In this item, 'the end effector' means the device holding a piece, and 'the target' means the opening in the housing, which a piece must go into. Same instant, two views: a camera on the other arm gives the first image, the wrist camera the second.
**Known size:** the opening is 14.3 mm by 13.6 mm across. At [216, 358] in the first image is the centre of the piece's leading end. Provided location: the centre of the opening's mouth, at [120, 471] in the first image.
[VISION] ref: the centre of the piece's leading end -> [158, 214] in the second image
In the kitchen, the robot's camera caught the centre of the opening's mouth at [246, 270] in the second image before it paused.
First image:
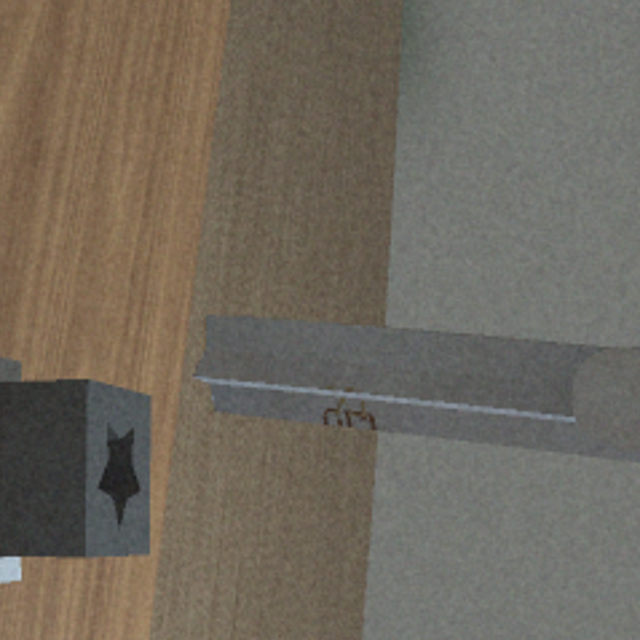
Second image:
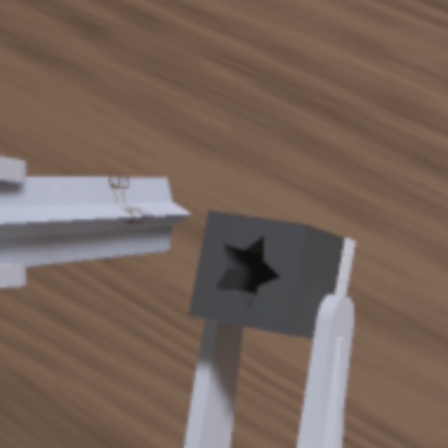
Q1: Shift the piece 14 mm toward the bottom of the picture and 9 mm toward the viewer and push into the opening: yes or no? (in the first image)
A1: No. Swing the piece's rear end 7° toward the top of the picture and 10° away from the viewer, pivoting on its leading end. Roll it 9° clockwise, as seen from its rear end. Then make that move, and guide it straight in.
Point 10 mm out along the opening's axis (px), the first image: [194, 471]
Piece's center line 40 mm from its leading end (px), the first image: [512, 387]
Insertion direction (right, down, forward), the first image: [-0.95, 0.00, 0.32]
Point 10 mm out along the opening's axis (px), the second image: [220, 264]
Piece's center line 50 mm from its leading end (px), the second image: [9, 221]
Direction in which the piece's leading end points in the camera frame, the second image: [0.40, -0.05, 0.91]
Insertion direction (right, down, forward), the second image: [0.50, 0.13, 0.86]
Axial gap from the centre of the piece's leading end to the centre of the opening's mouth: 10 mm
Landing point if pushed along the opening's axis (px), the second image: [186, 222]
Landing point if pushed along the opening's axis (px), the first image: [143, 361]
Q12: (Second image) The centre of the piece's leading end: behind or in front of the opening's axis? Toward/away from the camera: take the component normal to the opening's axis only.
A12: Behind
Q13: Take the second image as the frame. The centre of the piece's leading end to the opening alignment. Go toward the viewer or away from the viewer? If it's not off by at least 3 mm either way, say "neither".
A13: Toward
